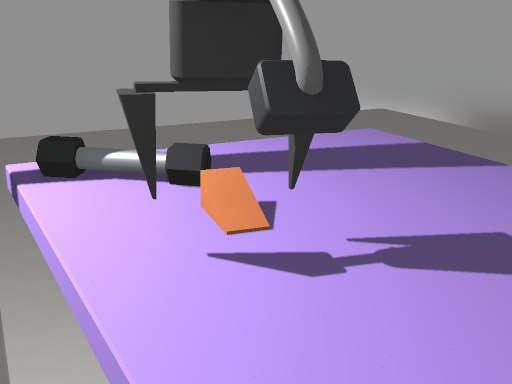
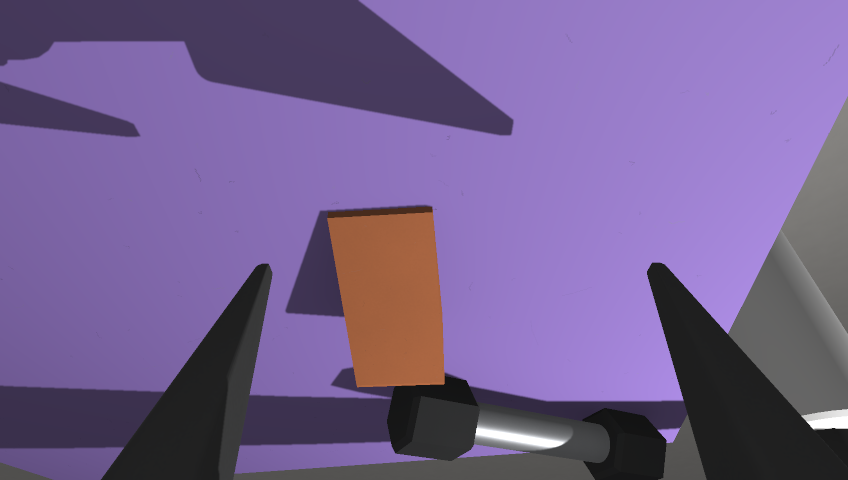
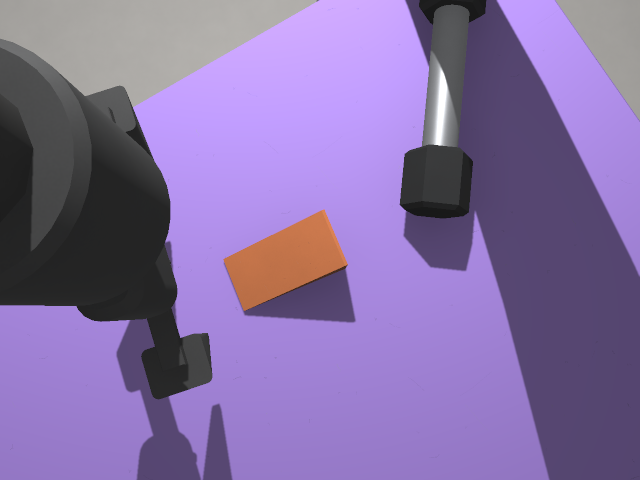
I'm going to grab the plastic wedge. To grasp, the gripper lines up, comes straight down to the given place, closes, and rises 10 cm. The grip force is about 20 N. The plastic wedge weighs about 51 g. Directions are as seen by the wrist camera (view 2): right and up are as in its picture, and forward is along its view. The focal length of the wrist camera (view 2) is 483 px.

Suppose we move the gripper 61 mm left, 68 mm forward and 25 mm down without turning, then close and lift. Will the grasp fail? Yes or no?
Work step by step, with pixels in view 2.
Open fingertips: (175, 319) and (426, 318)
Their height above the table: 18 mm
Way in: a finger hits the plastic wedge at (431, 334).
Answer: Yes

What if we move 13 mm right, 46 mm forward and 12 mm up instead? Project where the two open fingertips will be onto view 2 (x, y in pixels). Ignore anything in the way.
(344, 227) and (627, 226)

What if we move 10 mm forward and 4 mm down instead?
(281, 280) and (634, 279)
